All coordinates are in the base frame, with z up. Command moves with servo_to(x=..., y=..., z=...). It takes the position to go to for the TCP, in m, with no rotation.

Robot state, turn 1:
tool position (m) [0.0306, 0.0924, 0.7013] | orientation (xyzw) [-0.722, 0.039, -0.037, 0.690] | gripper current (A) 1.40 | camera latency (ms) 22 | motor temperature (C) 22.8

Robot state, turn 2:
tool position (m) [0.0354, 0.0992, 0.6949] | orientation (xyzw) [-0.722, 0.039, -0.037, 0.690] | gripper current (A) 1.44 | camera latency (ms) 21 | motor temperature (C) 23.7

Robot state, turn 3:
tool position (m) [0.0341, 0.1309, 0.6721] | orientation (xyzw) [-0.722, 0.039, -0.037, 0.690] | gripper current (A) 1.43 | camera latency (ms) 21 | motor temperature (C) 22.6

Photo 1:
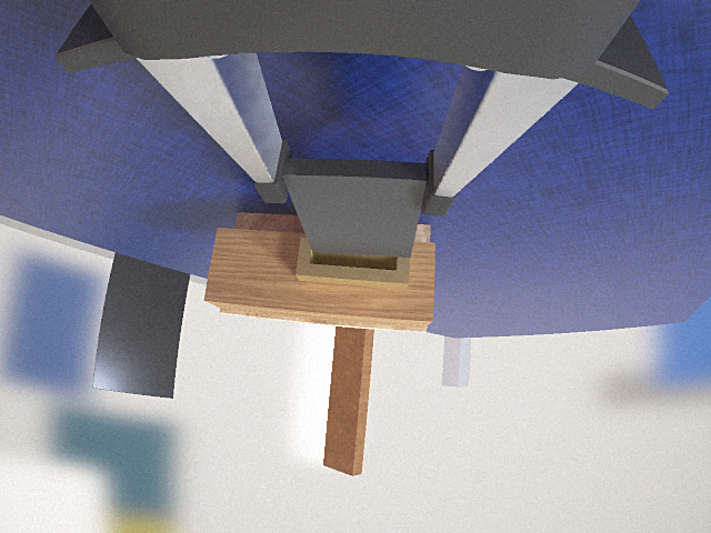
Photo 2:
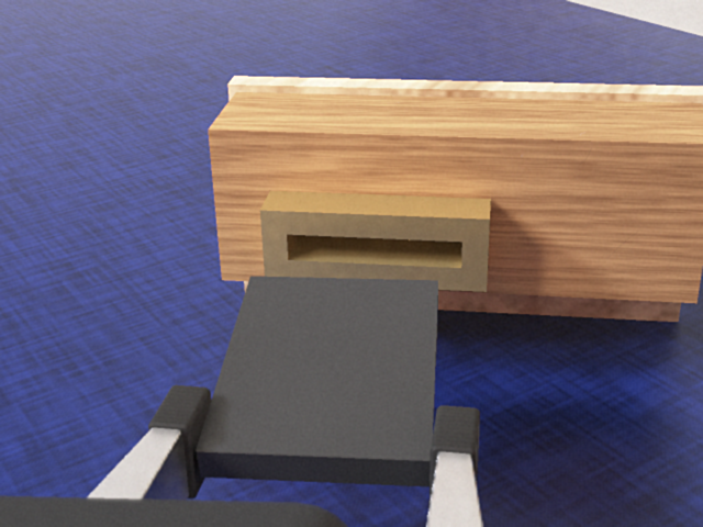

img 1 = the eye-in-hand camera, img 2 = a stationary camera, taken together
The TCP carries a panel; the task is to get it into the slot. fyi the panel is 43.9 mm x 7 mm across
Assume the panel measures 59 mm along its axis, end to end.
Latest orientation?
[-0.722, 0.039, -0.037, 0.690]

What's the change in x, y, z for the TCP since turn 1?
[0.0035, 0.0385, -0.0292]

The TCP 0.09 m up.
servo_to(x=0.0341, y=0.1309, z=0.7621)
